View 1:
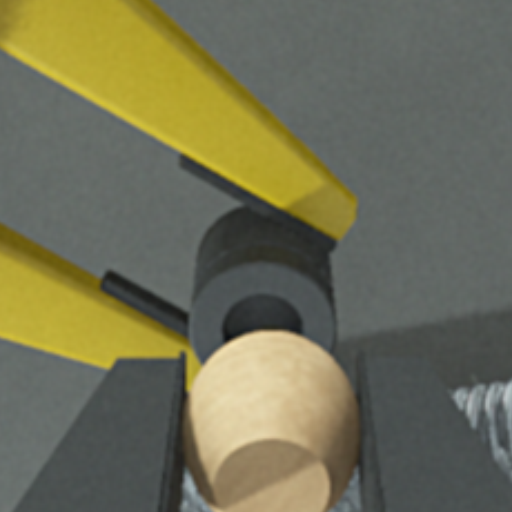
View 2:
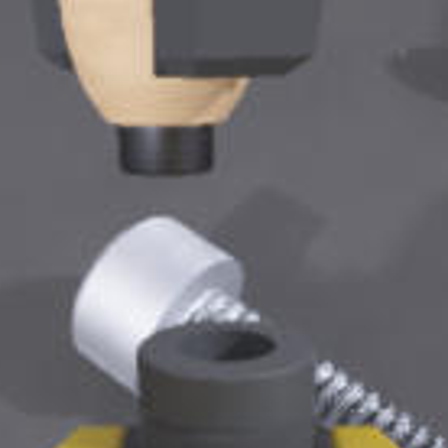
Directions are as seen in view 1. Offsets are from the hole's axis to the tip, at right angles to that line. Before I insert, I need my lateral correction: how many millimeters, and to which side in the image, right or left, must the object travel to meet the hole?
1.2 mm, left

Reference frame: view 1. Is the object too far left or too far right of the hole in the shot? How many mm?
Right, 1.2 mm

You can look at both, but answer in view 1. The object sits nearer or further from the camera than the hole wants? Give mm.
Nearer, 6.7 mm.

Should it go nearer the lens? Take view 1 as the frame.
No
